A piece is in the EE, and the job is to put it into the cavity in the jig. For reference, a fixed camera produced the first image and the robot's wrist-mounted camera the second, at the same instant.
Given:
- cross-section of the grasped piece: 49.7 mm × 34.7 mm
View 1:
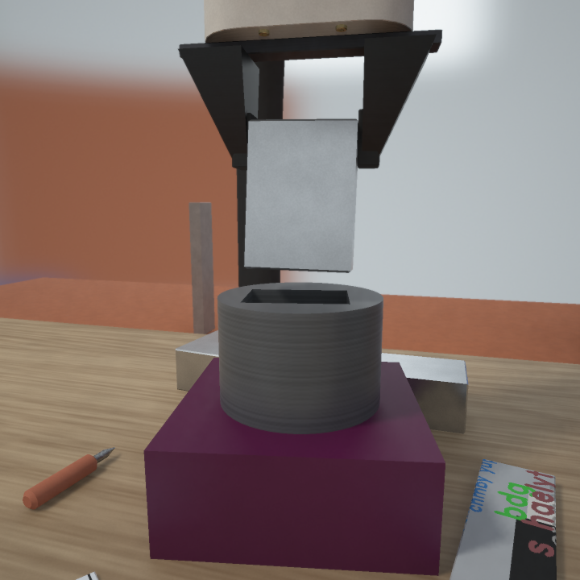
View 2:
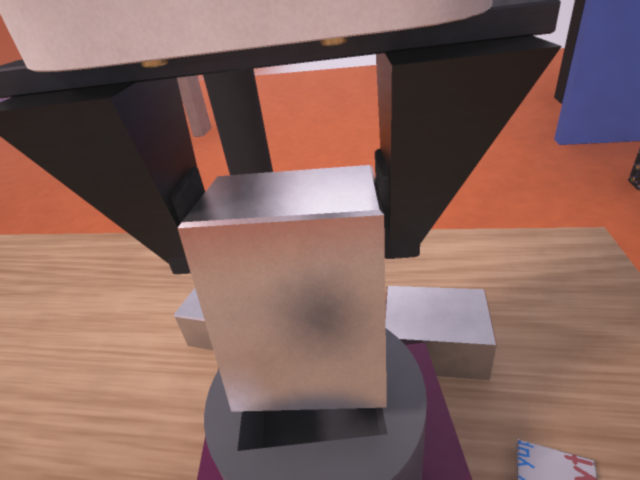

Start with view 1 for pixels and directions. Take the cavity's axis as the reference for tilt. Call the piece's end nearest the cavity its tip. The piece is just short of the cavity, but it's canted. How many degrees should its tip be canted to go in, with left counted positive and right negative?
-2°
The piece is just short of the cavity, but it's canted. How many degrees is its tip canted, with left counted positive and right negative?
+2°
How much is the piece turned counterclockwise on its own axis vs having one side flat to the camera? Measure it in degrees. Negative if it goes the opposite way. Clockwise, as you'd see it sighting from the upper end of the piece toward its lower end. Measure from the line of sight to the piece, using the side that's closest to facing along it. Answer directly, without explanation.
-8
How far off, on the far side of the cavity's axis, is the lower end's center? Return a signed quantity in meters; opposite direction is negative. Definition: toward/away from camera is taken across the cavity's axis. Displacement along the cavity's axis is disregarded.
0.0011
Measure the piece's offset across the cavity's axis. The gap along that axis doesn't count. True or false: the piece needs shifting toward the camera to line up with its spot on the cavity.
True
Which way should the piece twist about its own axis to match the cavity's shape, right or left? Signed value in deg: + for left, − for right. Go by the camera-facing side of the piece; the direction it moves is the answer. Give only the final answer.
-5
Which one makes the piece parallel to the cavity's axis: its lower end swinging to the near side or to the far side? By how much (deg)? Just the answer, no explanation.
far side, 6°
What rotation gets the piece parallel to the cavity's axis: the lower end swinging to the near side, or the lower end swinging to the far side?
far side
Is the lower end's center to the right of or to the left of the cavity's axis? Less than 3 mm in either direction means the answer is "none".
none
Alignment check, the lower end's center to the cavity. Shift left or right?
left
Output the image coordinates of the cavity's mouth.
[297, 296]
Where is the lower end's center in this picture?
[301, 269]
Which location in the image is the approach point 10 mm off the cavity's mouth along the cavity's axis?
[297, 276]
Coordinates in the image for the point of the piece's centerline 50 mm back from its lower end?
[305, 167]
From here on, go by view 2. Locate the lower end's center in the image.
[311, 369]
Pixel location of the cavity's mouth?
[310, 395]
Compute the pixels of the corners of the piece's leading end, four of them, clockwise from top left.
[254, 340], [374, 335], [383, 406], [235, 410]
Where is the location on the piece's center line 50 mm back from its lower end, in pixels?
[294, 248]
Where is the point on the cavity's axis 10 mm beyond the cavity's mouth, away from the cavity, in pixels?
[306, 378]
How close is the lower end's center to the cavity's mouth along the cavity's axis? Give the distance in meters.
0.0131 m
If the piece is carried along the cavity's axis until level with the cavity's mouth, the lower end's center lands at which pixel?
[315, 391]
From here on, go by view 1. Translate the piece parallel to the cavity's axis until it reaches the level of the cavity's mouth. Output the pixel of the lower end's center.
[301, 295]
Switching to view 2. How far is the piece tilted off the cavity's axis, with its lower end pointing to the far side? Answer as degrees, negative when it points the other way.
-6
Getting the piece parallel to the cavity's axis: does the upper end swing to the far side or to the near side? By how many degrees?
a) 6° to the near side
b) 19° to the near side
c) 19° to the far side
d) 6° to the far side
a
